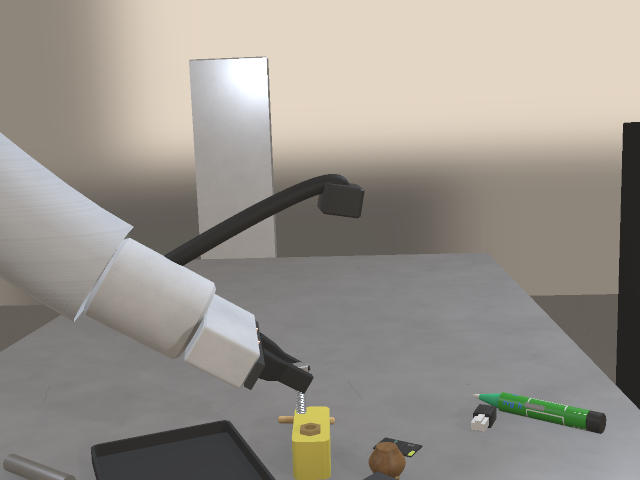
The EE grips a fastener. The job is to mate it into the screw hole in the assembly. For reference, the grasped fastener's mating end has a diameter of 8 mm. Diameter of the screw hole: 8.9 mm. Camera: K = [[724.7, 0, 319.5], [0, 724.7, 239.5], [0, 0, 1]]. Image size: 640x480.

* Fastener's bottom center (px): (301, 412)
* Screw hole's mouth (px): (310, 427)
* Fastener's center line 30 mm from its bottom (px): (299, 374)
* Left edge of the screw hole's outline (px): (304, 427)
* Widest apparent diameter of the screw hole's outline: 12 px
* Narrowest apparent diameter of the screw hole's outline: 5 px
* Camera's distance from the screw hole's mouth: 56.1 cm
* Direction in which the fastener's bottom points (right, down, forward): [0.04, 0.99, 0.13]
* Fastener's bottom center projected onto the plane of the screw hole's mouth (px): (301, 424)

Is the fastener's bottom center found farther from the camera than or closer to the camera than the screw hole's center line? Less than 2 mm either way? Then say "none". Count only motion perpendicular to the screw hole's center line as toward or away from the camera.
Farther

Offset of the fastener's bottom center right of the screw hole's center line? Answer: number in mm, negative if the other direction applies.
-6.2

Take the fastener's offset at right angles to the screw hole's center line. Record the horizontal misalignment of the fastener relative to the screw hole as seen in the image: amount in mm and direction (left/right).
6.2 mm left

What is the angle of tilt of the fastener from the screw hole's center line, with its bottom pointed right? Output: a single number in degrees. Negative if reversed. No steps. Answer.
0
